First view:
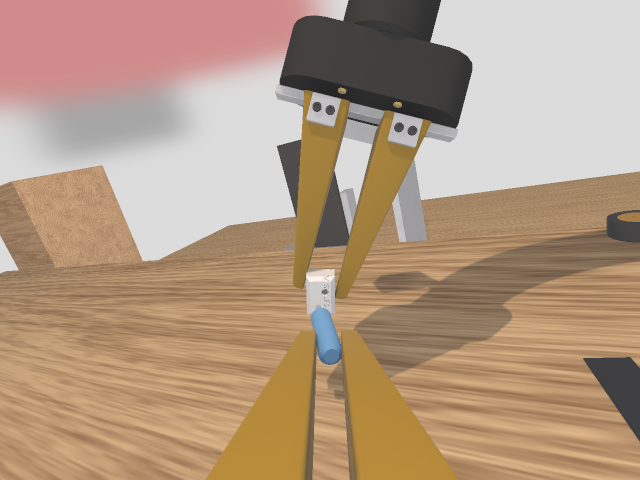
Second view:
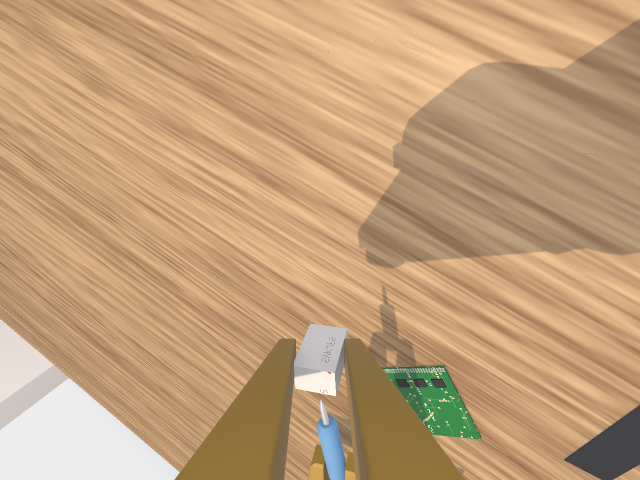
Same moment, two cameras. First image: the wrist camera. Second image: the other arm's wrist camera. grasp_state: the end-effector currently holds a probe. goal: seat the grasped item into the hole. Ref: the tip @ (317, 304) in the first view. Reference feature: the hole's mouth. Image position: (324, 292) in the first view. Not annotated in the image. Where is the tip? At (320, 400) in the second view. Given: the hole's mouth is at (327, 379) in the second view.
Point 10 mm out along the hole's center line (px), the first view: (324, 299)
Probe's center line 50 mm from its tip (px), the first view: (329, 350)
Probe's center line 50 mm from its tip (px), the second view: (337, 469)
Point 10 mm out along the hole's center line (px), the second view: (328, 394)
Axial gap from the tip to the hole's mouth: 15.8 mm
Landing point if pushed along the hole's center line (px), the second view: (318, 376)
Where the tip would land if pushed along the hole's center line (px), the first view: (318, 293)
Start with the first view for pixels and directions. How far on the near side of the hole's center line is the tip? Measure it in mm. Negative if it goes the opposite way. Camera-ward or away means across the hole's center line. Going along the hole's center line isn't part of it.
-0.7
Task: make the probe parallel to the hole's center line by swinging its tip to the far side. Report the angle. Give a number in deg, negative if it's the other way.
-3
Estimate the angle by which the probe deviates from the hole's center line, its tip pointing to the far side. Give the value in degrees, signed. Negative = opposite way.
3
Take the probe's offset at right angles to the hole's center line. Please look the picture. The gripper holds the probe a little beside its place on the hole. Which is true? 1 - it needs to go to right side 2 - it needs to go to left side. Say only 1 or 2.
1
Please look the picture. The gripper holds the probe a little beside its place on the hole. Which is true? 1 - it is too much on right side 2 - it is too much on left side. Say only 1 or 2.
2
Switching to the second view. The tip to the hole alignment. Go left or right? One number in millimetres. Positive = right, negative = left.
3.8
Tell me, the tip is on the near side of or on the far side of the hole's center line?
Far side
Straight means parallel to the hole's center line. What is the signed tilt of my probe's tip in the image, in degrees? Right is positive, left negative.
-6°
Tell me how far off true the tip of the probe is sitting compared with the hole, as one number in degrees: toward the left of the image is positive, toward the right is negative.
6°
